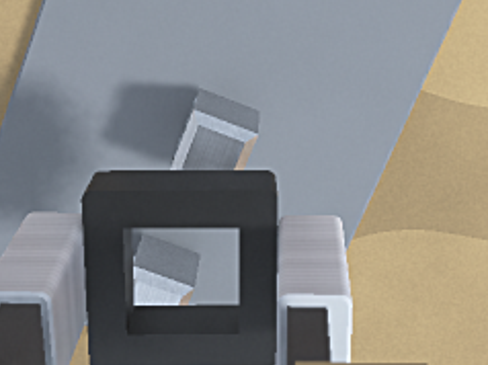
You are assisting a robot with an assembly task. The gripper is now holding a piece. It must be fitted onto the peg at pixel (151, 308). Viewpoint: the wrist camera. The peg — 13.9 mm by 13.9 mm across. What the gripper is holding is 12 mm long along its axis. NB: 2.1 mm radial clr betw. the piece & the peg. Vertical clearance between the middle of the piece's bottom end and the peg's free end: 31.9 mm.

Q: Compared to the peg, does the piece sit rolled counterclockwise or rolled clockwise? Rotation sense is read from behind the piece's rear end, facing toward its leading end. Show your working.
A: Across its leading end, its midline runs from (96, 256) to (275, 255)
Matched to the peg, that would run from (101, 225) to (269, 286)
So it's rolled about 22° counterclockwise
Answer: counterclockwise
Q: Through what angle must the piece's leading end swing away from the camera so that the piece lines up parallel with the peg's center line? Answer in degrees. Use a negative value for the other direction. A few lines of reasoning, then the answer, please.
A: Leading end at (186, 256)
10 mm back along its center line: (182, 278)
If it were straight, that would be at (181, 281)
The difference has a component of 3.5 px toward the camera
At about 5.66 px/mm, that's 3.5 / 5.66 = 0.6 mm
Its rear end leans asin(0.6 / 10) = 3° that way, so its leading end points away from the camera
Answer: -3
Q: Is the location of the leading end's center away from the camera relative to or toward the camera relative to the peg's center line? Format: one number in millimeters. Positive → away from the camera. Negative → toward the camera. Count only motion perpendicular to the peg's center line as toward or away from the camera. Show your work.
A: Leading end at (186, 256), peg at (151, 308)
Gap along the axis ≈ 31.9 mm
Pushed straight on, it lands at (198, 191)
Its miss has a component of 124.9 px toward the camera
Scale that way ≈ 4.45 px/mm
Offset = 124.9 / 4.45 = 28.1 mm
Answer: -28.1
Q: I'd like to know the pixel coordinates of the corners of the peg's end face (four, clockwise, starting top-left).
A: (137, 281), (181, 296), (165, 336), (121, 320)
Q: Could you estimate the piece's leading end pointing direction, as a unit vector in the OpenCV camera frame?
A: [-0.04, -0.25, 0.97]
